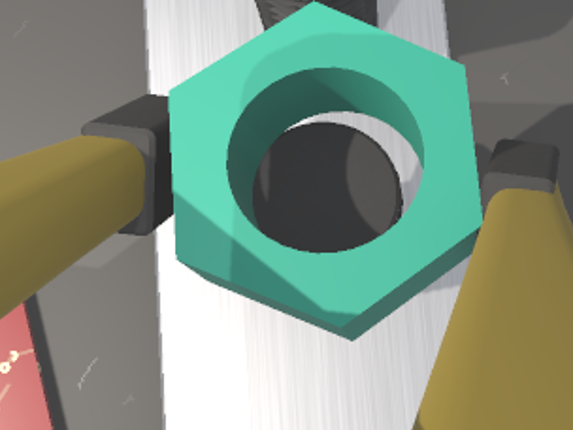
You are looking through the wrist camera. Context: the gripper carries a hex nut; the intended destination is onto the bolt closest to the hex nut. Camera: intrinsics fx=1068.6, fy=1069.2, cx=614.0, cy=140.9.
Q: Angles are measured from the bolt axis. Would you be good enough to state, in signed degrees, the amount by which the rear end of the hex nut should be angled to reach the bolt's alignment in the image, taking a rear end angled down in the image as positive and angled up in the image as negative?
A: +2.1°
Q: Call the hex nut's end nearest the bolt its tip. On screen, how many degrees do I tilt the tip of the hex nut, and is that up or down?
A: 2.1°, up
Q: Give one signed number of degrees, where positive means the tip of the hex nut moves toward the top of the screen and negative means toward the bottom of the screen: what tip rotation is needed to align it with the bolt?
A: 2.1
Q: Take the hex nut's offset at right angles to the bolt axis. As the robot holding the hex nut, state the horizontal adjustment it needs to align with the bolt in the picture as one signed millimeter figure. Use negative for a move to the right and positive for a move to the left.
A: +2.2 mm
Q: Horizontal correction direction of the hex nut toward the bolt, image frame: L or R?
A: L
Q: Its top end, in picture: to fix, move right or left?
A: right
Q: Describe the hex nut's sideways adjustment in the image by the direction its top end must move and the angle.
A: Right, 2.5°
